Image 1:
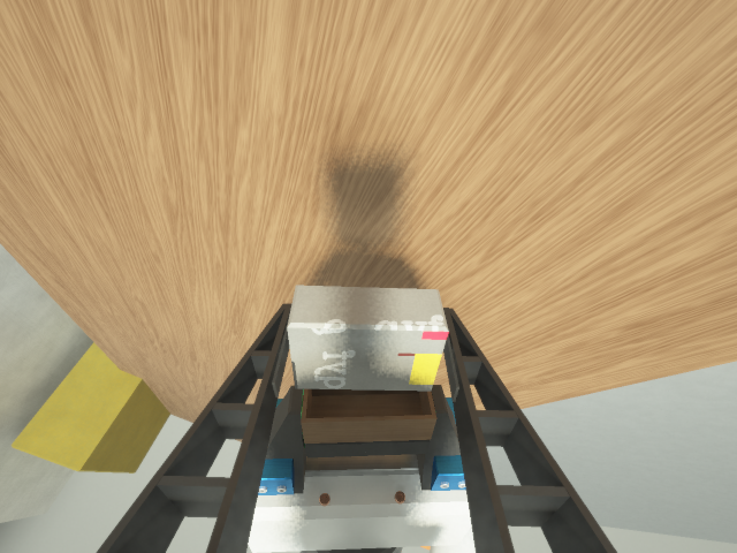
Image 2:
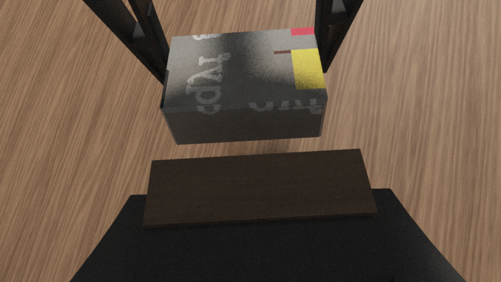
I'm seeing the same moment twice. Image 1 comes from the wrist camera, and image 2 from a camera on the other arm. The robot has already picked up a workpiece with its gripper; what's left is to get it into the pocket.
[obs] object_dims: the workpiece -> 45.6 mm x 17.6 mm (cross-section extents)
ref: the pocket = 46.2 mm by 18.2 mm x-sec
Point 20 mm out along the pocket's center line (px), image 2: (252, 117)
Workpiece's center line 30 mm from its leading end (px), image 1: (368, 310)
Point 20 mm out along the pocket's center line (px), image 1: (370, 362)
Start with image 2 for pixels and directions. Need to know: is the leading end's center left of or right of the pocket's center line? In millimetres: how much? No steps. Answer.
Left, 2.3 mm
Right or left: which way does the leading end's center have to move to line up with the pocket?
Right
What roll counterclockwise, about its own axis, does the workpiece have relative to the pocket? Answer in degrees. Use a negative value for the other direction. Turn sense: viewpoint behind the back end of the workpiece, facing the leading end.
-2
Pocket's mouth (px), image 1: (368, 394)
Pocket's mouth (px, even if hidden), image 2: (256, 176)
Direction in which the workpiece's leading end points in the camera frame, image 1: [-0.05, 0.77, 0.64]
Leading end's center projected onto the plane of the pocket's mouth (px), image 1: (362, 395)
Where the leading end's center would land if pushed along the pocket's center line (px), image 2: (247, 176)
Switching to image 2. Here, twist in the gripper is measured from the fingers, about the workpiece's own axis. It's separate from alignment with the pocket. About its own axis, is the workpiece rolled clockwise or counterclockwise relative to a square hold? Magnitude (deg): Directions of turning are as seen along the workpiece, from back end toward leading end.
Counterclockwise, 2°
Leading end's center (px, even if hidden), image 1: (363, 369)
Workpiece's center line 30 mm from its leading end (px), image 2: (244, 55)
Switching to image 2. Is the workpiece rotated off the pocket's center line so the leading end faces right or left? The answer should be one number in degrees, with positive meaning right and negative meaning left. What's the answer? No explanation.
-1
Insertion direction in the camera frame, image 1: [-0.03, 0.77, 0.63]
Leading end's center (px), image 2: (245, 125)
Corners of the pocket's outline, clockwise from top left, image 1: (309, 375), (423, 372), (431, 414), (305, 418)
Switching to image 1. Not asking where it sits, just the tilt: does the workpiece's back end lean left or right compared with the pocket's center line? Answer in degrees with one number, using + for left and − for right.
-1
